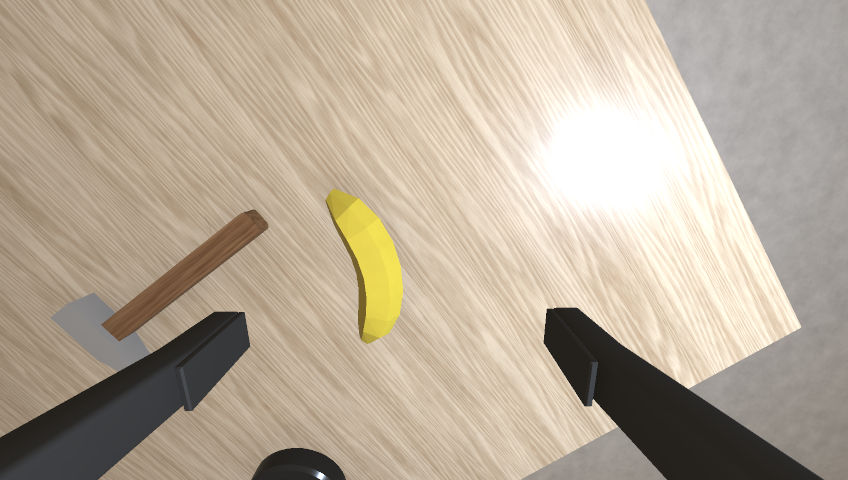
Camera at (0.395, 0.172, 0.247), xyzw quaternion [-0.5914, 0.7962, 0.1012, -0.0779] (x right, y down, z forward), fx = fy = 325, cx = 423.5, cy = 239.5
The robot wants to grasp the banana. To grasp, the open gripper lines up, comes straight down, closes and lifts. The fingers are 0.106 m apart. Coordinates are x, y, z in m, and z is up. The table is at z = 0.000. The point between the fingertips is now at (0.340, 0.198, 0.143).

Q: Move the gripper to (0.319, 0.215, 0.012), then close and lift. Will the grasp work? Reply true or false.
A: true

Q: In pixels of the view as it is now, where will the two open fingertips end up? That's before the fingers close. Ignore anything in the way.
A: (328, 270) and (466, 268)
